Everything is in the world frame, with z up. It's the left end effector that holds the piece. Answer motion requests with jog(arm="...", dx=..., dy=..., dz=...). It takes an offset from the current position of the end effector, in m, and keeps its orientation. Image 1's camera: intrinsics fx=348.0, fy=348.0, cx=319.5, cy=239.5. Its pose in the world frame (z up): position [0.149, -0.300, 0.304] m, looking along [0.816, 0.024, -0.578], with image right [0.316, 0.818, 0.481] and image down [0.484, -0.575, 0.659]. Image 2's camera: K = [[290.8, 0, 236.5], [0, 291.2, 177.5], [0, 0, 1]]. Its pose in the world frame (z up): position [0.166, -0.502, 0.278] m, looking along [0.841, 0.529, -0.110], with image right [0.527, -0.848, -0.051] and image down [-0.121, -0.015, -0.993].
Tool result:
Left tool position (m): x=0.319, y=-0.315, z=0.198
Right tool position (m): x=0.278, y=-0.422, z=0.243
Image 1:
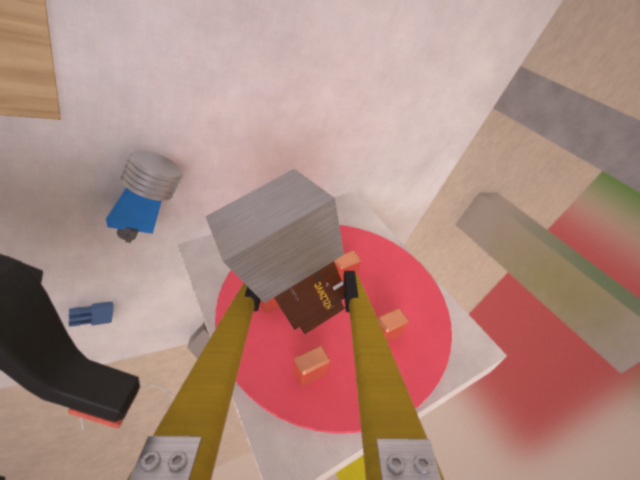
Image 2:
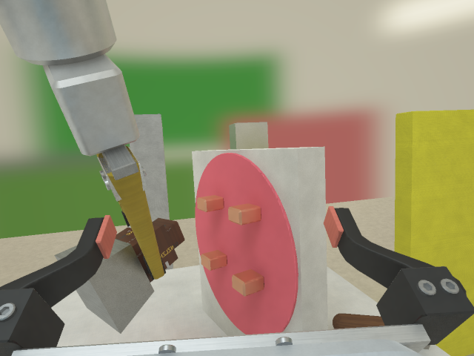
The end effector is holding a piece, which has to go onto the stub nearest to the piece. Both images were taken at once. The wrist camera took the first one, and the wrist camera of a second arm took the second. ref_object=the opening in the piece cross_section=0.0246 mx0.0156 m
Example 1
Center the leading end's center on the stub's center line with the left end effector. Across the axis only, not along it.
jog(arm="left", dx=0.000, dy=0.000, dz=0.000)
